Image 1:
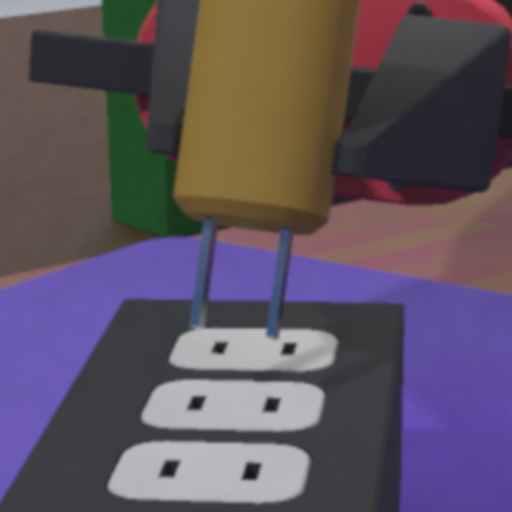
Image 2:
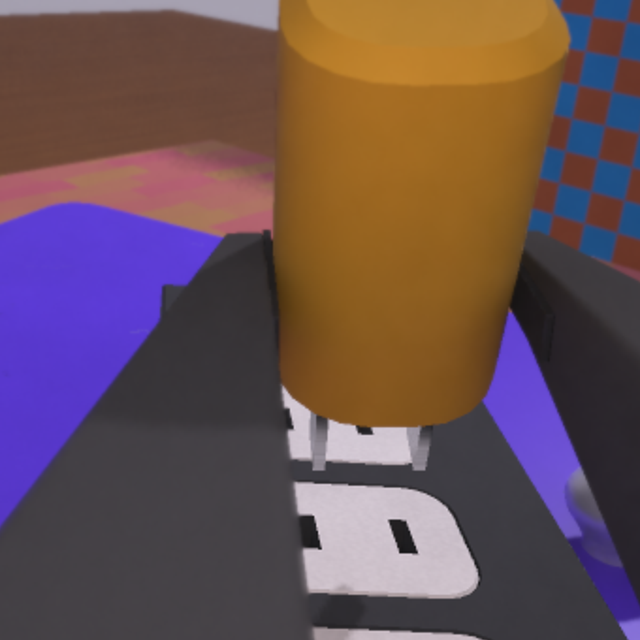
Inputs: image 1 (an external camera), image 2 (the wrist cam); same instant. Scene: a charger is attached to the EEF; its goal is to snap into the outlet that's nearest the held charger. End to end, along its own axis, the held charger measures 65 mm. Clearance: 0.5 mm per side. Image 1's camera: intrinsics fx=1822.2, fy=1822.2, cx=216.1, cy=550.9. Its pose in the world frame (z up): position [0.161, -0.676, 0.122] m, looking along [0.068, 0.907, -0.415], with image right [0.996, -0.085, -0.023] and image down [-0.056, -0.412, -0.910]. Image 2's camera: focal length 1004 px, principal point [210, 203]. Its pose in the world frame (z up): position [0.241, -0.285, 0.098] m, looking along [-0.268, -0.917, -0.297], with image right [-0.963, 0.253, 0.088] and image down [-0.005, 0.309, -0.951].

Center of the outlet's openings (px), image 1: [234, 403]
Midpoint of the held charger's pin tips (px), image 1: [234, 334]
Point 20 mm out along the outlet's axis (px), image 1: [231, 288]
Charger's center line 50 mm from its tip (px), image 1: [277, 27]
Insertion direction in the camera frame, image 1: [0.02, 0.91, 0.41]
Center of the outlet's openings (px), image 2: [355, 533]
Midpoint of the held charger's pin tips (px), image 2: [365, 452]
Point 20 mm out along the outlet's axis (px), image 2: [376, 399]
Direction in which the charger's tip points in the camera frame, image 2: [0.02, 0.79, 0.62]
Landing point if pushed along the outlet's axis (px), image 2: [353, 532]
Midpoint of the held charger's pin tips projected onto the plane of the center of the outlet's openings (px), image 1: [235, 404]
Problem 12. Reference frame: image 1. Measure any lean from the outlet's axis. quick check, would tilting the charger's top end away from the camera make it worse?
yes
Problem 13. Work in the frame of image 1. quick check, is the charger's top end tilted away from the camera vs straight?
yes
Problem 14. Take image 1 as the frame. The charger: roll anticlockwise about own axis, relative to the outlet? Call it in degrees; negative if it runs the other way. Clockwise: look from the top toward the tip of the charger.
-2
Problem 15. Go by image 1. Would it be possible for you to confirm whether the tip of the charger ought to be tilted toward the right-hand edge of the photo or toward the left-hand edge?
It ought to be tilted toward the right-hand edge.
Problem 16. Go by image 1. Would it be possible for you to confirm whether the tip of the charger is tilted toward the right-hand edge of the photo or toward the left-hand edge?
It is tilted toward the left-hand edge.
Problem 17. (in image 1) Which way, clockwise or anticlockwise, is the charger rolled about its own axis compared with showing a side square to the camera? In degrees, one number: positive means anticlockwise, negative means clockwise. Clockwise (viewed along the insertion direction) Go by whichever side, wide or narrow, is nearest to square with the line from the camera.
-8
